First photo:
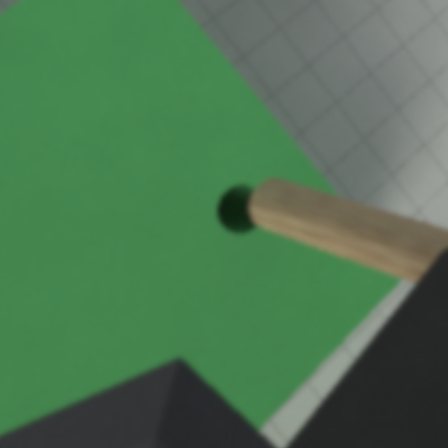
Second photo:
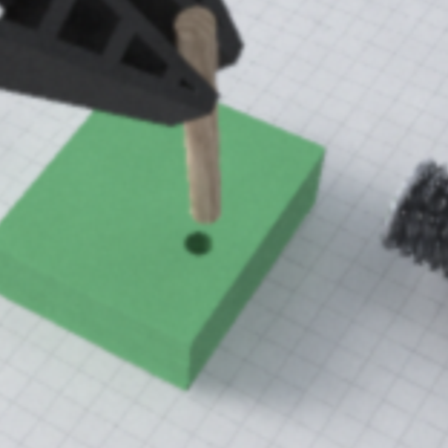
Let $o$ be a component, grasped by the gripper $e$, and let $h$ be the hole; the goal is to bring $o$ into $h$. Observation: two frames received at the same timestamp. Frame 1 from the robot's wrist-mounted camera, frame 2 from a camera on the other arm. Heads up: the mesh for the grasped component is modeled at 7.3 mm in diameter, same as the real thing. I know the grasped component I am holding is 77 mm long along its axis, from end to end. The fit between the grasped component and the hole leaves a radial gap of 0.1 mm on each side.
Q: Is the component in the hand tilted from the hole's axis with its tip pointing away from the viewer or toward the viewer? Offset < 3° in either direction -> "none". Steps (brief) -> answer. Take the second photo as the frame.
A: Tip at (206, 210)
50 mm back along its center line: (200, 101)
If it were straight, that would be at (219, 56)
The difference has a component of 40.5 px toward the viewer
At about 3.5 px/mm, that's 40.5 / 3.5 = 11.6 mm
Its back end leans asin(11.6 / 50) = 13° that way, so its tip points away from the viewer
=> Away
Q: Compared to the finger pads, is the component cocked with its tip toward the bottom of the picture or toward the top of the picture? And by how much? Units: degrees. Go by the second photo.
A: 0°
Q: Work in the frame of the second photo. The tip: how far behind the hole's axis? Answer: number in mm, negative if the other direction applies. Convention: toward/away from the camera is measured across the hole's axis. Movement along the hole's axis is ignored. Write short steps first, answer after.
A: The second photo: tip at (206, 210), hole at (198, 243)
The first photo: tip at (272, 203), hole at (241, 209)
Let g be the gap along the axis, d the offset away from the second photo's camera, and s the offset to the right in the second photo
s ≈ 1.2 mm
In the second photo it looks 7.9 mm out along the axis: 0.62 g + 0.79 d = 7.9
In the first photo it looks 4.3 mm out along the axis: 0.3 g - 0.91 d + 0.29 s = 4.3
Solving: g = 12.9 mm, d = -0.1 mm
=> -0.1
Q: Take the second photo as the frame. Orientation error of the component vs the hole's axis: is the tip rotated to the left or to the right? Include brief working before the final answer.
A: Tip at (206, 210)
50 mm back along its center line: (200, 101)
If it were straight, that would be at (219, 56)
The difference has a component of 15.9 px to the left
At about 4.88 px/mm, that's 15.9 / 4.88 = 3.3 mm
Its back end leans asin(3.3 / 50) = 4° that way, so its tip points to the right
=> Right
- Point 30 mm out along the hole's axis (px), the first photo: (309, 213)
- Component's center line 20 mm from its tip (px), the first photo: (347, 228)
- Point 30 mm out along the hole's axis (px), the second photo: (205, 162)
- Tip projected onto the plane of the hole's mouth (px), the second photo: (203, 244)
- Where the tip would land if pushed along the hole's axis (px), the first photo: (244, 201)
